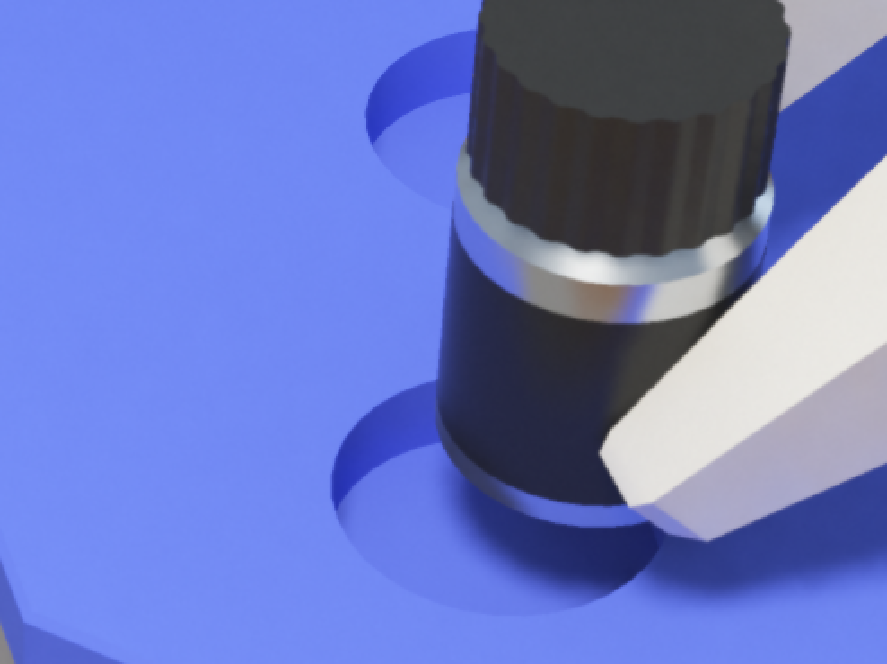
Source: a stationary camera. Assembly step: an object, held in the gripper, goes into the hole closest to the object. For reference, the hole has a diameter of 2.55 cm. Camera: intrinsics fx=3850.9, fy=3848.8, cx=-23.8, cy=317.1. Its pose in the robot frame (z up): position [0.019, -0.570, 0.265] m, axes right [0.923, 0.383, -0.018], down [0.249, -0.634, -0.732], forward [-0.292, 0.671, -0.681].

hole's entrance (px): (500,491)
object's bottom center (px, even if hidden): (581,439)
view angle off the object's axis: 46°
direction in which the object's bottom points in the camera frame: [0.02, 0.73, 0.68]
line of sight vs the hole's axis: 45°
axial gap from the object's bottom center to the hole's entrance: 4 mm
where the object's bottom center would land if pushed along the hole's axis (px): (577,473)

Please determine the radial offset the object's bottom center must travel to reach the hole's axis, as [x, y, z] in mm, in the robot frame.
[-4.8, -4.0, 0.0]

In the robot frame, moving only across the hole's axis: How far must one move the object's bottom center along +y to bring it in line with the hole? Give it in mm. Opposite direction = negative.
-4

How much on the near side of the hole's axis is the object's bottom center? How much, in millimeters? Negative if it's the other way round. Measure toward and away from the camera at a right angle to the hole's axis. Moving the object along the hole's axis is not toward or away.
-3

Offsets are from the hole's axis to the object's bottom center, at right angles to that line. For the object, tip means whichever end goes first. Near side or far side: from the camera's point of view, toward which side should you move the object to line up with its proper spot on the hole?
Near side

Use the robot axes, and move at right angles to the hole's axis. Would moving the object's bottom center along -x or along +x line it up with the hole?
-x

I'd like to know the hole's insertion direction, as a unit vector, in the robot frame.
[0.00, 0.00, -1.00]

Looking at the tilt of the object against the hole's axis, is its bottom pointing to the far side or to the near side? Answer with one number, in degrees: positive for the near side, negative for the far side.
0

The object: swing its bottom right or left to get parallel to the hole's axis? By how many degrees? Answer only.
0°

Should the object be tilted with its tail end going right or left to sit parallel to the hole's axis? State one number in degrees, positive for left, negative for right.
0

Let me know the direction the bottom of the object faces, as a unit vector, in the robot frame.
[0.00, 0.00, -1.00]
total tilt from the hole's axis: 0°
